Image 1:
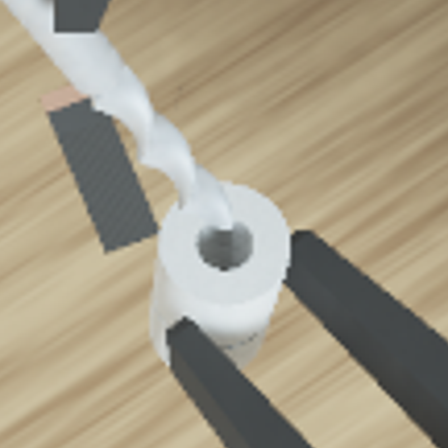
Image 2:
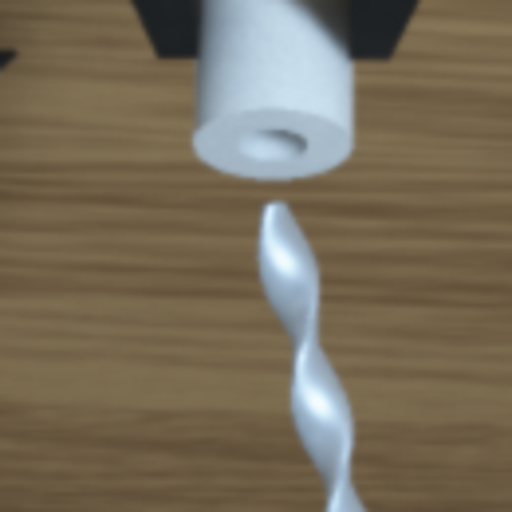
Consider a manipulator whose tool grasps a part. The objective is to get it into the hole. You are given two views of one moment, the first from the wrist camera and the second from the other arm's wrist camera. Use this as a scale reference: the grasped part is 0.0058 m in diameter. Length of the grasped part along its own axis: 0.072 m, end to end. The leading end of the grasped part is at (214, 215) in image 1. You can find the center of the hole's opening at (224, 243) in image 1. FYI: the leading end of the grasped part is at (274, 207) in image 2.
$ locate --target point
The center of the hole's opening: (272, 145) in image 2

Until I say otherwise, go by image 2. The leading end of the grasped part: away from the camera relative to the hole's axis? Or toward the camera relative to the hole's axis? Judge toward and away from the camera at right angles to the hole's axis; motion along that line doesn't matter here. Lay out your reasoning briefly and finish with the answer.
Image 2: leading end at (274, 207), hole at (272, 145)
Image 1: leading end at (214, 215), hole at (224, 243)
Let g be the gap along the axis, d the offset away from image 2's camera, and s the offset to the right in image 2
s ≈ 0.2 mm
In image 2 it looks 6.3 mm out along the axis: 0.9 g + 0.44 d = 6.3
In image 1 it looks -1.9 mm across the axis (right is positive): -0.79 d - 0.61 s = -1.9
Solving: g = 5.9 mm, d = 2.3 mm
=> away
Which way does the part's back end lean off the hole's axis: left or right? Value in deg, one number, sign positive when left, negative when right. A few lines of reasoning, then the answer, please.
Leading end at (274, 207)
30 mm back along its center line: (340, 496)
If it were straight, that would be at (271, 491)
The difference has a component of 71.2 px right
At about 10.21 px/mm, that's 71.2 / 10.21 = 7.0 mm
Its back end leans asin(7.0 / 30) = 13° that way, so its leading end points left
=> -13
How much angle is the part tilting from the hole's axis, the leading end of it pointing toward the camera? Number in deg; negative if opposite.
17
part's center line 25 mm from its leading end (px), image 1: (146, 130)
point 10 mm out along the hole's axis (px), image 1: (230, 217)
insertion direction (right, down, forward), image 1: [0.09, 0.33, 0.94]
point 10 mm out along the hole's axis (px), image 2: (272, 234)
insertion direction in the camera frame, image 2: [0.03, -0.92, 0.40]
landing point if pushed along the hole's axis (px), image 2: (274, 155)
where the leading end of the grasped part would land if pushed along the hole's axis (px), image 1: (211, 231)
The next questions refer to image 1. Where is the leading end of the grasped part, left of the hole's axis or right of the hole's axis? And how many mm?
1.9 mm left
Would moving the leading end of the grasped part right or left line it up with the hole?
right
